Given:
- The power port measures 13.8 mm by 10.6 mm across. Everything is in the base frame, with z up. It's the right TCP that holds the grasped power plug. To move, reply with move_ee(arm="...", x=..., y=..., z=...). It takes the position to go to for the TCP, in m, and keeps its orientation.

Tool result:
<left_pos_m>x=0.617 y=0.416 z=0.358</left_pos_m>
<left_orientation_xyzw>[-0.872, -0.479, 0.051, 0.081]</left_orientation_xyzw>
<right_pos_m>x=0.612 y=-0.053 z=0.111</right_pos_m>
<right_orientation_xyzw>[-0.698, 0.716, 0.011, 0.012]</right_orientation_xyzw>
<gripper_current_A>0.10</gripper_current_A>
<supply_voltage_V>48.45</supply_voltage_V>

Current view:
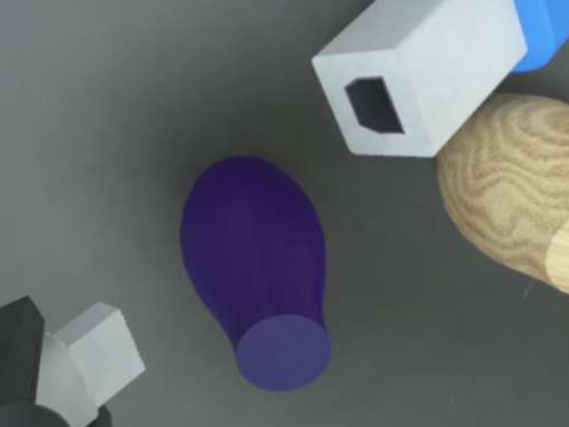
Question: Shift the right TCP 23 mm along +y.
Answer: move_ee(arm="right", x=0.612, y=-0.030, z=0.111)
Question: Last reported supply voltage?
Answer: 48.45 V
